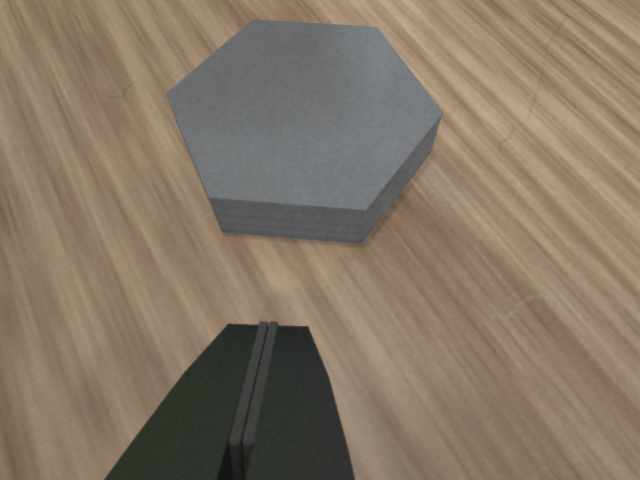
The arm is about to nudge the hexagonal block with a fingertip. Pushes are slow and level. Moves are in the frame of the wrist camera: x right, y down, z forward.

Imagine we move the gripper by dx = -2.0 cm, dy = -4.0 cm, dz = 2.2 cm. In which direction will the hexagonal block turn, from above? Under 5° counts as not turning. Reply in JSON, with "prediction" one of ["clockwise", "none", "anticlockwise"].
{"prediction": "clockwise"}

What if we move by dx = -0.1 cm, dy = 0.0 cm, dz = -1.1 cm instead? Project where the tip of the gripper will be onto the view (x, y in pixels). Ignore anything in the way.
[257, 359]
